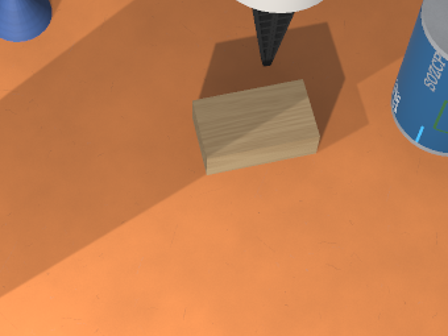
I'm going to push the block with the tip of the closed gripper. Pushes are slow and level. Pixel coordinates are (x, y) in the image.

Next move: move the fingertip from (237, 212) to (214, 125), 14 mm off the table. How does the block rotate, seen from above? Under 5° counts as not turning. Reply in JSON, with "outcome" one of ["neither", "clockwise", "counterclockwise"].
{"outcome": "clockwise"}
